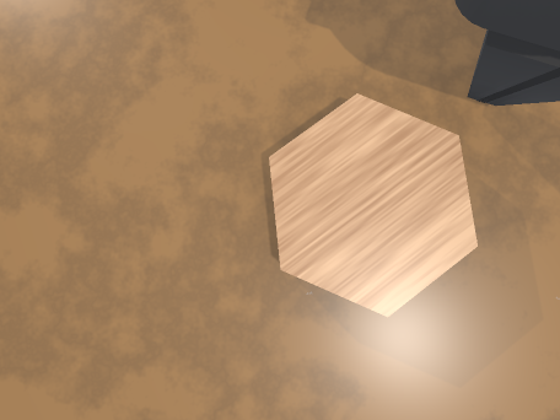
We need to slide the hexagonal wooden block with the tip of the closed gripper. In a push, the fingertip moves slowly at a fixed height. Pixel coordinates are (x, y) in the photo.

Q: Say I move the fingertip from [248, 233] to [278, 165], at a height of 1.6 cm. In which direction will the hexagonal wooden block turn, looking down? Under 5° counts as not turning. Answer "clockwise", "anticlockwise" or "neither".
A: clockwise
